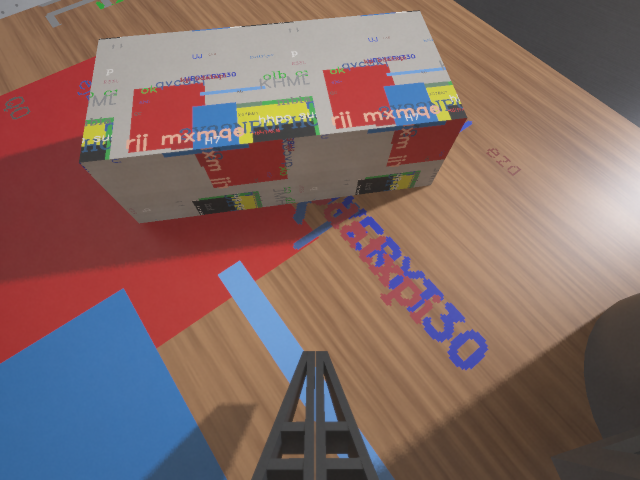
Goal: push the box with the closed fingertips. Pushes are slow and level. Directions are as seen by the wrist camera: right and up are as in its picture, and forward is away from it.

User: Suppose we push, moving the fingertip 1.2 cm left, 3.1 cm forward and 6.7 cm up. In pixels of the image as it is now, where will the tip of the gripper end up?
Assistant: [282, 139]

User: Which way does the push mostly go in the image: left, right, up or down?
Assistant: up

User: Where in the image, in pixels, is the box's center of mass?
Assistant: [278, 117]

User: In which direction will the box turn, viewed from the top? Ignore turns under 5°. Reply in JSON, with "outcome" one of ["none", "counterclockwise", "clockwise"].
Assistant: {"outcome": "none"}

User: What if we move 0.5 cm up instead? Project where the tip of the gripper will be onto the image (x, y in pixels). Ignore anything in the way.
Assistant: [315, 336]

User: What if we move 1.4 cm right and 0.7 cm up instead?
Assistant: [367, 328]

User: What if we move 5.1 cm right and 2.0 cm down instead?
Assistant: [507, 433]

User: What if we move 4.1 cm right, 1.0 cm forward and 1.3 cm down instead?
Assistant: [455, 388]

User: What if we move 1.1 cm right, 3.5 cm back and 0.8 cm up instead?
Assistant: [378, 380]

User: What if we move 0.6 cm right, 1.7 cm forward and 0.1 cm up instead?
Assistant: [334, 334]
